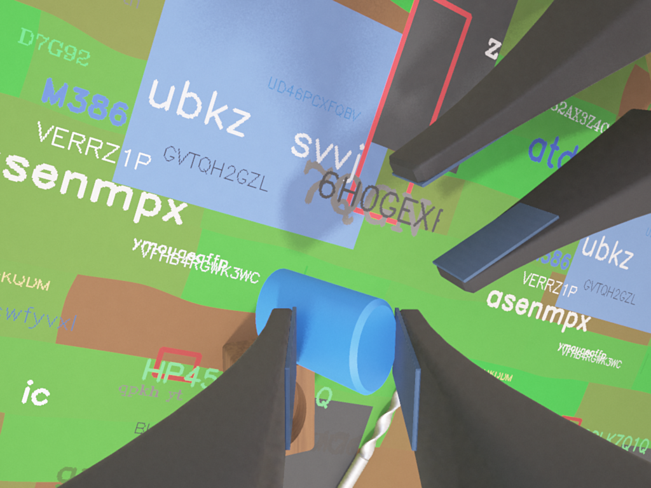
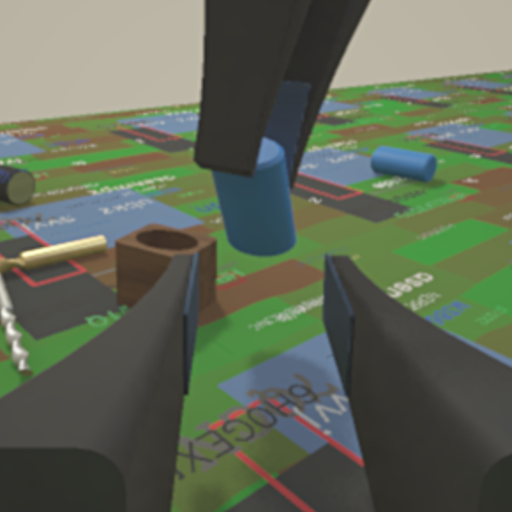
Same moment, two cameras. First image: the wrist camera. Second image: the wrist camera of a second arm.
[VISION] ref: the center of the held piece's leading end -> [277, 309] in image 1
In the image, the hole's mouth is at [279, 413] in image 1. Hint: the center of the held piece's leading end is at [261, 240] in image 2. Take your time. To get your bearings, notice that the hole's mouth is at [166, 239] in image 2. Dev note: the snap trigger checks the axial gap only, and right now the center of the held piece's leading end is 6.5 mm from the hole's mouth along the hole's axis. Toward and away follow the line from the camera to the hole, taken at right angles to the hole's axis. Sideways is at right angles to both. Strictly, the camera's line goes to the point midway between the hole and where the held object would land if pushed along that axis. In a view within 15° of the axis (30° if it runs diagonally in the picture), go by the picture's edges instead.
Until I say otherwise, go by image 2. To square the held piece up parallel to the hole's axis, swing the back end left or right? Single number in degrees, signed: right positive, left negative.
12

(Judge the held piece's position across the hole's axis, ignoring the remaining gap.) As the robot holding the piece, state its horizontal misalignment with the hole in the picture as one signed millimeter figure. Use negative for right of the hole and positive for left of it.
-31.1 mm

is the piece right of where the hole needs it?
yes

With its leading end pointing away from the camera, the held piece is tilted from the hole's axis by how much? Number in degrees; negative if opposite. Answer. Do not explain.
20

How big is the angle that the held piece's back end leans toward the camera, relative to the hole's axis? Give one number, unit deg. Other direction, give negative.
20

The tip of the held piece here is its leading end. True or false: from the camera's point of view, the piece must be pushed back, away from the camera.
True

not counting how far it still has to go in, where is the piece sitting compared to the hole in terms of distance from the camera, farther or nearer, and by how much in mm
nearer, 15.6 mm
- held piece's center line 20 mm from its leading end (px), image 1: [331, 330]
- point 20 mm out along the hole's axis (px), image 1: [304, 450]
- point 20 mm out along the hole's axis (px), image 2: [166, 183]
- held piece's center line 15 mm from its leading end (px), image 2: [254, 203]
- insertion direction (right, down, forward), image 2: [-0.03, 0.95, 0.30]
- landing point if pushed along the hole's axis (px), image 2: [260, 259]
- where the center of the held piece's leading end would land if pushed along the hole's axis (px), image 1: [269, 302]
